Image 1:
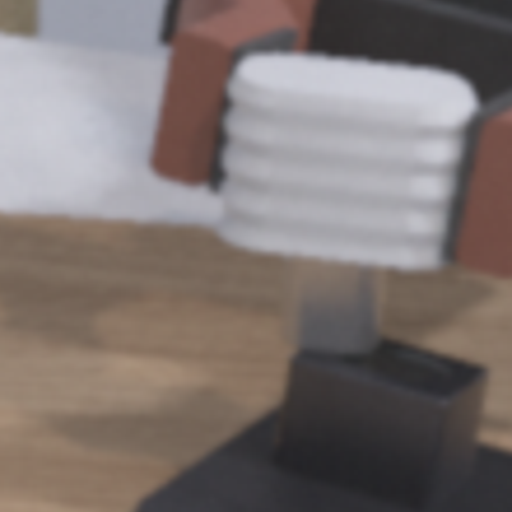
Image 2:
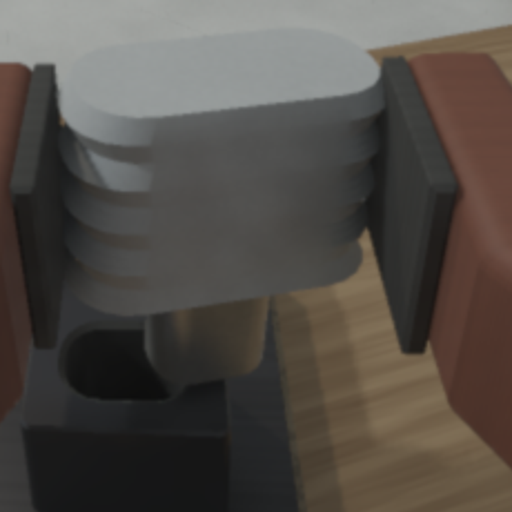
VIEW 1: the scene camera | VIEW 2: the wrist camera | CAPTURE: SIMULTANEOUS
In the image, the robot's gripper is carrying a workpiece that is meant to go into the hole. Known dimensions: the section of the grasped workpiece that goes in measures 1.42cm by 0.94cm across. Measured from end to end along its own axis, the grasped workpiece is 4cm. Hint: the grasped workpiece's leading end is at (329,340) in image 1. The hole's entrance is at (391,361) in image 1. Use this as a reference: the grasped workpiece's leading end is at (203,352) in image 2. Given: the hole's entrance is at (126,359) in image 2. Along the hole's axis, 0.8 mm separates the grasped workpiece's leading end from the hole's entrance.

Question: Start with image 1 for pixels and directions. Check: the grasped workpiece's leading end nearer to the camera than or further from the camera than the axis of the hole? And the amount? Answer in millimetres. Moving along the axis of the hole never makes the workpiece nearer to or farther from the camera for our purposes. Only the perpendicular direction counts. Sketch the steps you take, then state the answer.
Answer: Image 1: leading end at (329,340), hole at (391,361)
Image 2: leading end at (203,352), hole at (126,359)
Let g be the gap along the axis, d the offset away from image 1's camera, and s the offset to the right in image 1
s ≈ -9.3 mm
In image 1 it looks 1.4 mm out along the axis: 0.95 g + 0.32 d = 1.4
In image 2 it looks 0.6 mm out along the axis: 0.63 g - 0.75 d - 0.19 s = 0.6
Solving: g = 0.7 mm, d = 2.2 mm
So: 2.2 mm further
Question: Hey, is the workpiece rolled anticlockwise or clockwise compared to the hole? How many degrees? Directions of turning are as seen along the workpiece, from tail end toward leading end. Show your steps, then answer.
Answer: Across its leading end, its midline runs from (282,334) to (375,345)
Matched to the hole, that would run from (286,329) to (372,350)
So it's rolled about 16° anticlockwise
So: 16° anticlockwise
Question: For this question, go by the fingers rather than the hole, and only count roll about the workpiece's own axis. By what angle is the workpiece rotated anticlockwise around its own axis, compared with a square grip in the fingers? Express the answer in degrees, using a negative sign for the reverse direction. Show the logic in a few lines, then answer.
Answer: Across its leading end, its midline runs from (282,334) to (375,345)
Square in the fingers, that would run from (286,329) to (372,350)
So it's rolled about 17° anticlockwise
So: 17
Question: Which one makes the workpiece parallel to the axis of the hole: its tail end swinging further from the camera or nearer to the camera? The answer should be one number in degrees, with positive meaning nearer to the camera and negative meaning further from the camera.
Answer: -4
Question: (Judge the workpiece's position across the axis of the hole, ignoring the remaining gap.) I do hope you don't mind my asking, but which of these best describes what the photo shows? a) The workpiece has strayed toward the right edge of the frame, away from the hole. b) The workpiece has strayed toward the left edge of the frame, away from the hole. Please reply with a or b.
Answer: b
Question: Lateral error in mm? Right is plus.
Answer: -9.3 mm
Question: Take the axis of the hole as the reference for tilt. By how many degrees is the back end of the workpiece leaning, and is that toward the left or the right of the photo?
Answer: 4°, toward the left.
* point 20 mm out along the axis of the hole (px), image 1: (414,230)
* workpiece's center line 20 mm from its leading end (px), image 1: (341,210)
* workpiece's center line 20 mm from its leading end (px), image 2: (213,221)
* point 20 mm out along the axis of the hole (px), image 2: (121,240)
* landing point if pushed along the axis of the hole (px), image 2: (203,356)
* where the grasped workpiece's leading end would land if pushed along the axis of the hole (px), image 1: (328,345)
